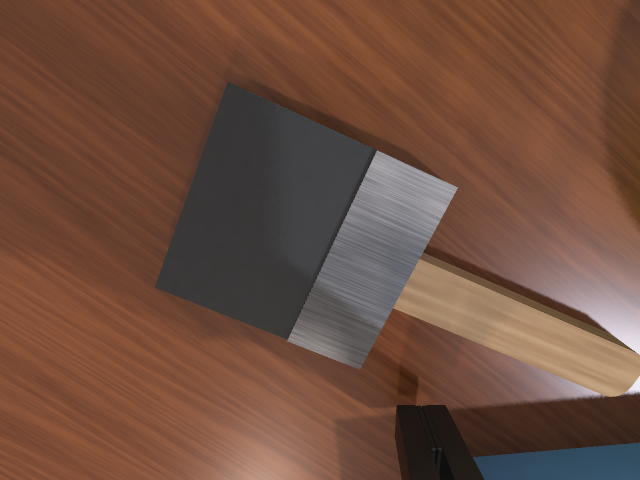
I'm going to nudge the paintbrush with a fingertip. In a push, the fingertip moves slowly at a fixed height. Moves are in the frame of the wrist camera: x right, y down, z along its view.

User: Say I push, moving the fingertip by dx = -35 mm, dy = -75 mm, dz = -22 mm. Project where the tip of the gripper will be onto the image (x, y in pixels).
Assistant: (323, 206)

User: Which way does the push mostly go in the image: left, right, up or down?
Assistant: up

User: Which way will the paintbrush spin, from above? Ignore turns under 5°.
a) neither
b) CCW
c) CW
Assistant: c
